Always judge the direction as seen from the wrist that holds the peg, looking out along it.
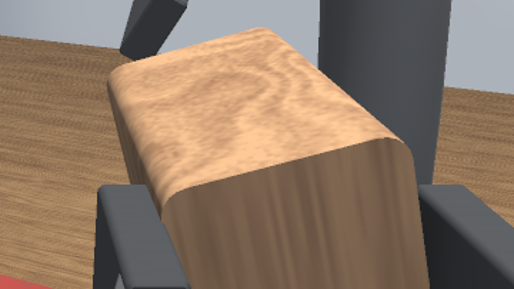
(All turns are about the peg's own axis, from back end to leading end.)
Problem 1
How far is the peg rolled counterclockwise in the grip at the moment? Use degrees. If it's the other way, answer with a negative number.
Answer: 16

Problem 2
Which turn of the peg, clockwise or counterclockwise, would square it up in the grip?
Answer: Clockwise

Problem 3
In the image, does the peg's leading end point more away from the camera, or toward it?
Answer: Away
